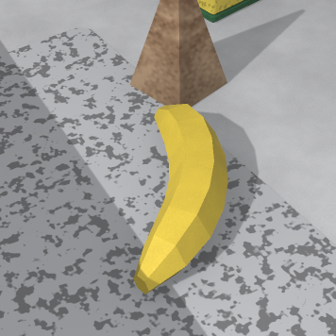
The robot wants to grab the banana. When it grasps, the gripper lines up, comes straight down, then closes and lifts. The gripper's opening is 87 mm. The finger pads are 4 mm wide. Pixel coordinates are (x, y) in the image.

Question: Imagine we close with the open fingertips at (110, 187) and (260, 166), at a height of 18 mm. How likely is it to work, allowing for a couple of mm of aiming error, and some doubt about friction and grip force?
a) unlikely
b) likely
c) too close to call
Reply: c
